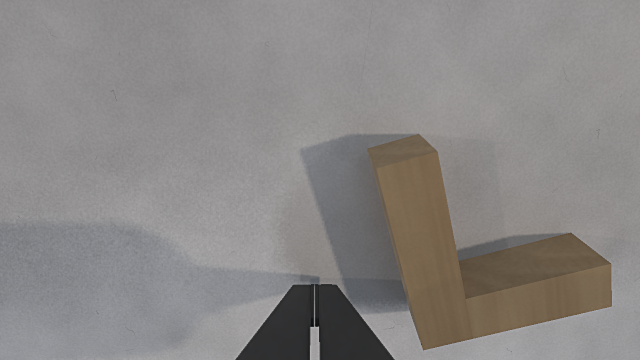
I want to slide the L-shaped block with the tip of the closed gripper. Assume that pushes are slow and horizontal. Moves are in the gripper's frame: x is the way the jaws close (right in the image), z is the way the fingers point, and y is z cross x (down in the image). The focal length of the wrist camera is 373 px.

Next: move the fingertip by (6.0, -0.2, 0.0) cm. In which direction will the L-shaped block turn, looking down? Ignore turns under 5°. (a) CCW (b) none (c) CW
a

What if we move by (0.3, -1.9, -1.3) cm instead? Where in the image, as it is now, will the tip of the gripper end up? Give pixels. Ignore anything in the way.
(323, 264)

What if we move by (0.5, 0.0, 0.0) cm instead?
(328, 287)

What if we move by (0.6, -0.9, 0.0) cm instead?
(329, 268)
